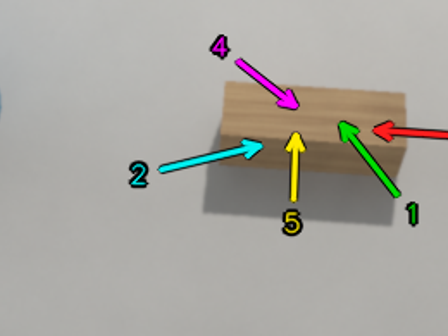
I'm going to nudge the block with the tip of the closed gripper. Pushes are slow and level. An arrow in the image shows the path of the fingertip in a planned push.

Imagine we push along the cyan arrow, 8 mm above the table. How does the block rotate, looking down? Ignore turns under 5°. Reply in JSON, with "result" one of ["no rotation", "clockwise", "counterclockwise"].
{"result": "no rotation"}
